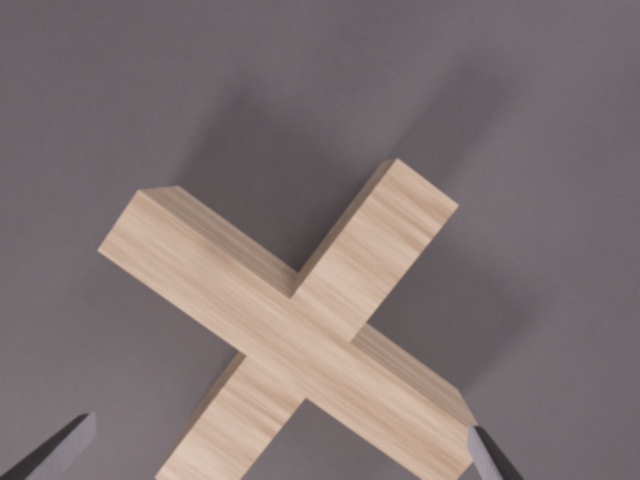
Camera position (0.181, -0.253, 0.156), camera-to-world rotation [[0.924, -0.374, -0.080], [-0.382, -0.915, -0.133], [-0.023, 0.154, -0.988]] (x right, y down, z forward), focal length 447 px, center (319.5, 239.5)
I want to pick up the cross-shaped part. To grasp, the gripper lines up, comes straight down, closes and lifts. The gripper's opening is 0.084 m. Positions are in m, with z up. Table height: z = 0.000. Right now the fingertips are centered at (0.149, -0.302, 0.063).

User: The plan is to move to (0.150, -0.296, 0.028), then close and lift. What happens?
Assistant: It's held firmly, and lifts cleanly.

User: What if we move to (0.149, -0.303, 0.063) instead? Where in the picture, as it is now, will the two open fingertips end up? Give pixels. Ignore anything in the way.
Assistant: (97, 426) and (468, 438)

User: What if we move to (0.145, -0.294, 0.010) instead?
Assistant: (157, 320) and (402, 326)
